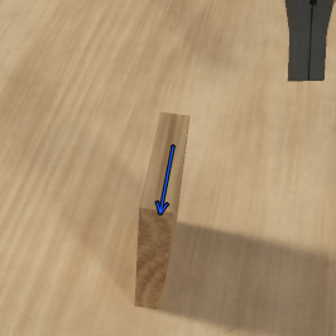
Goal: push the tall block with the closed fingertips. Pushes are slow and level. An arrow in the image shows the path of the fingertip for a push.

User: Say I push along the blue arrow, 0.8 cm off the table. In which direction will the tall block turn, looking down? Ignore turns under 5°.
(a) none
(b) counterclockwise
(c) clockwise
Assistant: a
